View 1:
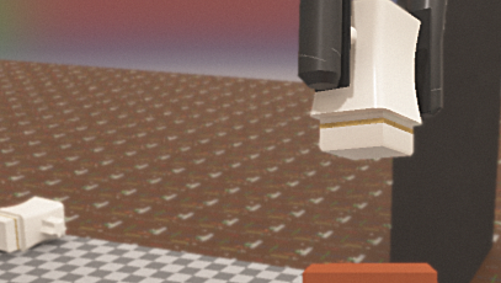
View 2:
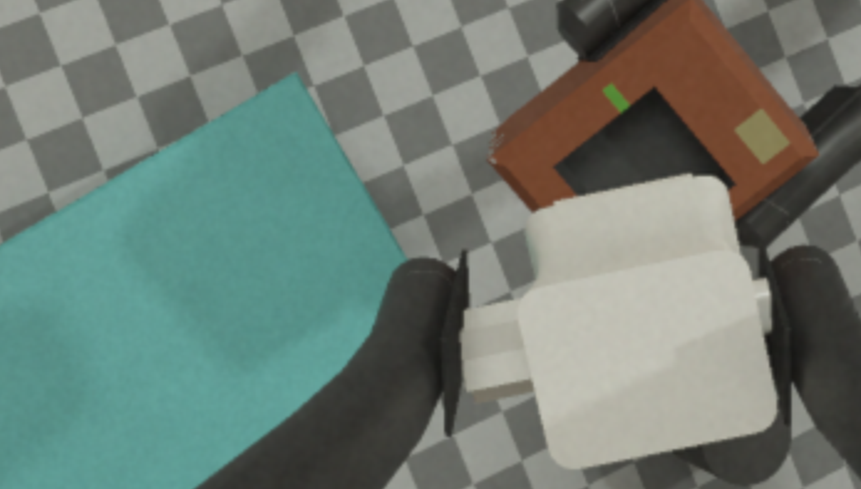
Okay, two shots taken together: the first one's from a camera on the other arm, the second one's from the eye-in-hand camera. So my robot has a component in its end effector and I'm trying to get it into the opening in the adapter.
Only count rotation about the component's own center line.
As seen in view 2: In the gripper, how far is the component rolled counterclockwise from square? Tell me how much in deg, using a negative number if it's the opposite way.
10
